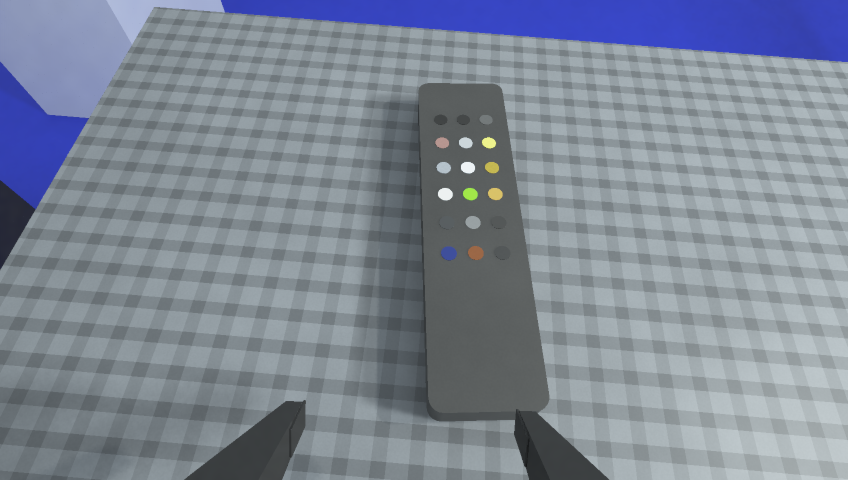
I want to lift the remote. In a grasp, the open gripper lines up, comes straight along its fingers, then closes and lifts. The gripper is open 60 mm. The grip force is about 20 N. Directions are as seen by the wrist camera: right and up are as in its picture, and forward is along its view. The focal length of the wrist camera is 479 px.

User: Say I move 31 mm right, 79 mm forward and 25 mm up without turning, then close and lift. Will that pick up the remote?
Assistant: Yes
